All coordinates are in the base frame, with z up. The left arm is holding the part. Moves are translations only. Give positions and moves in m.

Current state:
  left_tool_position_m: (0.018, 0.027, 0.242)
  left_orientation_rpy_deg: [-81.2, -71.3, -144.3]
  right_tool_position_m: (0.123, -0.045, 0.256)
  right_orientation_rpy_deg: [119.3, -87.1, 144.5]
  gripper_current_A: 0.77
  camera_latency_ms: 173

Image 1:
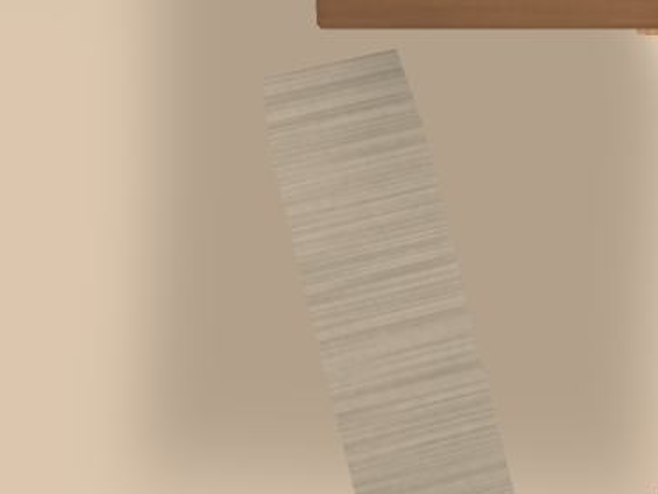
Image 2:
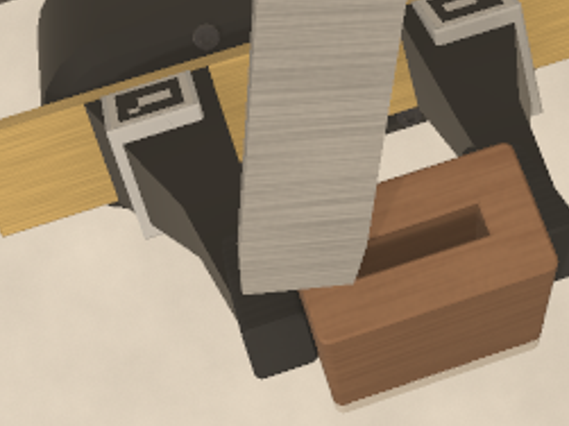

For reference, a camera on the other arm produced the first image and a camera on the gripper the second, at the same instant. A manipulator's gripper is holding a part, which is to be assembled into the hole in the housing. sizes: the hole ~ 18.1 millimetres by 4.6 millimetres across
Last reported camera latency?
173 ms
